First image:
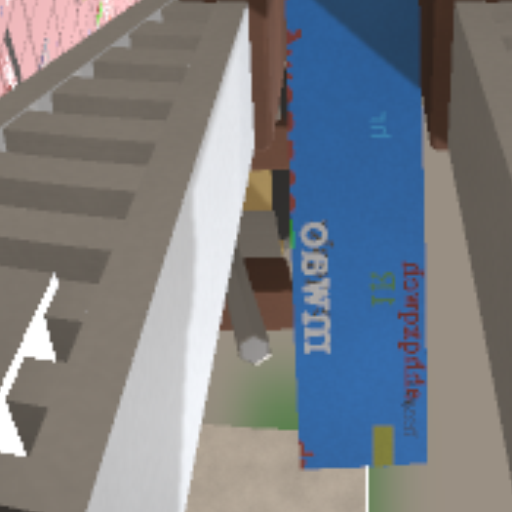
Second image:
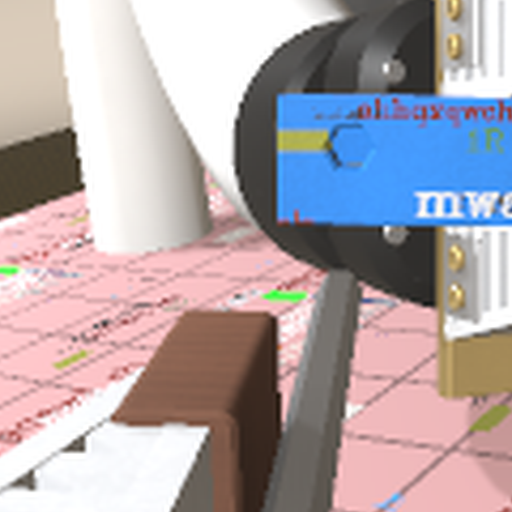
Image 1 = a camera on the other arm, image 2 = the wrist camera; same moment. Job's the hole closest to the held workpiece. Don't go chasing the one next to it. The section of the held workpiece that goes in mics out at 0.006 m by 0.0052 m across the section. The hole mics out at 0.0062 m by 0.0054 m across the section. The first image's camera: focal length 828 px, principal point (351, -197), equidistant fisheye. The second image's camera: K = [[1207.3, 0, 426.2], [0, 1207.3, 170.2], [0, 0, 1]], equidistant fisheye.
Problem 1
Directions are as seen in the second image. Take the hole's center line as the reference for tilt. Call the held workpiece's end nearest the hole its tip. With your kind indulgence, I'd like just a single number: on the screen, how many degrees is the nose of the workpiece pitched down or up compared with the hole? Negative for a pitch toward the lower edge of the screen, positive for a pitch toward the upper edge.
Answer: +9.0°

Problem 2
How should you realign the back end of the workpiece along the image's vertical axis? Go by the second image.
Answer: Tilt it up

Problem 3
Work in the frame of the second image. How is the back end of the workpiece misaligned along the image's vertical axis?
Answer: Tilted down

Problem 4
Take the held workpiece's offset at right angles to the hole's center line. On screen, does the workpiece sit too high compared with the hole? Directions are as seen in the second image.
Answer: No
